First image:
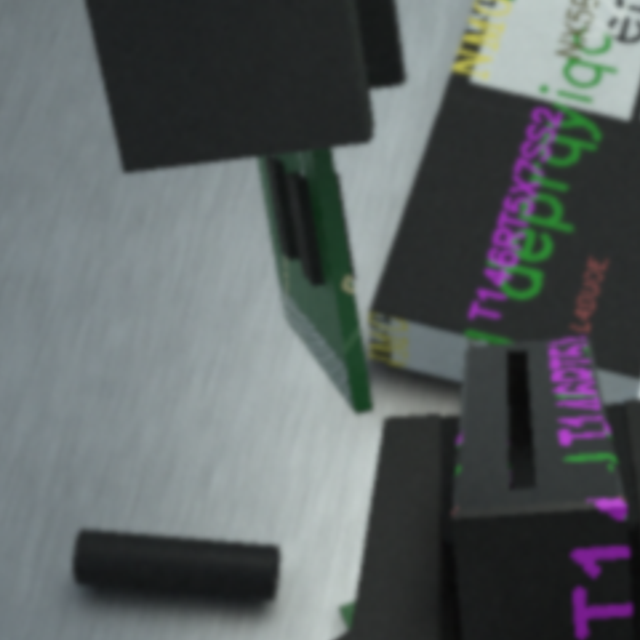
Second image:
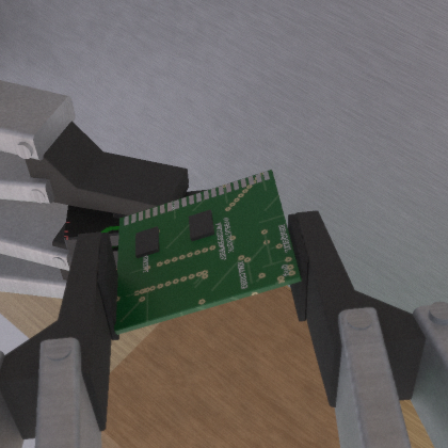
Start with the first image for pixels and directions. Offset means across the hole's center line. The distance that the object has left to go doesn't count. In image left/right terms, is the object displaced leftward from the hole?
Yes

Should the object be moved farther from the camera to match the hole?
No

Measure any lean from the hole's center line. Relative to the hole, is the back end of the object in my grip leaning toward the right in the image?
No

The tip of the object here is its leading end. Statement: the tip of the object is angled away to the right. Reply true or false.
true

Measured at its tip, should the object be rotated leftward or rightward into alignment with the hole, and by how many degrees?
Leftward, 3°
